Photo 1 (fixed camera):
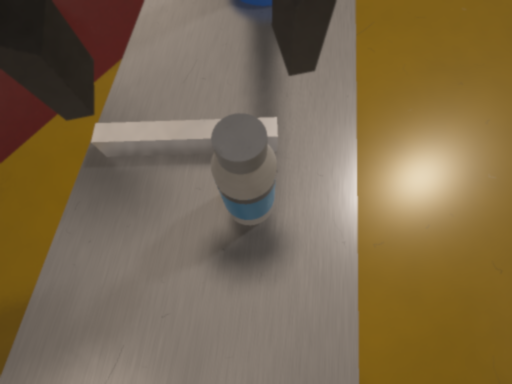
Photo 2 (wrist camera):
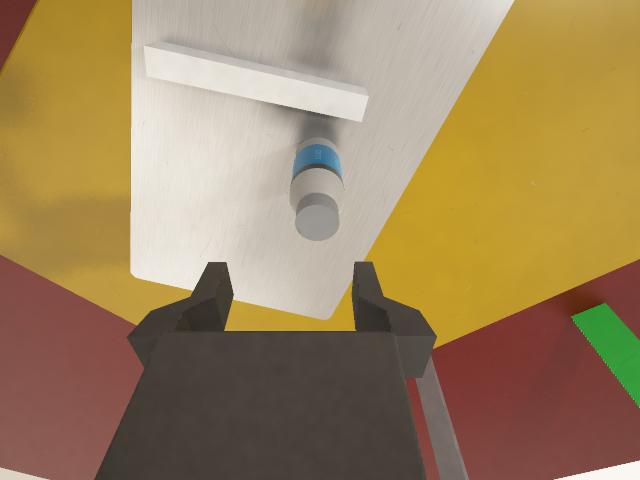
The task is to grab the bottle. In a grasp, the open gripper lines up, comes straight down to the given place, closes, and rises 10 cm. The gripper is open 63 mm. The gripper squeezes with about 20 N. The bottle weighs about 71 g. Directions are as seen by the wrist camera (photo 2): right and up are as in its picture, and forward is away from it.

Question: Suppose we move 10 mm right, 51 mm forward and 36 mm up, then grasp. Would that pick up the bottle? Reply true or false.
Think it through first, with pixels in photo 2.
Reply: Open fingertips: [265, 215] and [359, 215]
Their height above the table: 82 mm
Way in: clear.
The fingers overlap it by 14 mm from their tips.
Width at the pads: 27 mm
Once gripped, the pads press on it head-on.
Weight: about 71 g
Center of mass: [317, 183], 4 mm horizontally from the middle of where it's gripped
The pads can hold that.
Answer: true
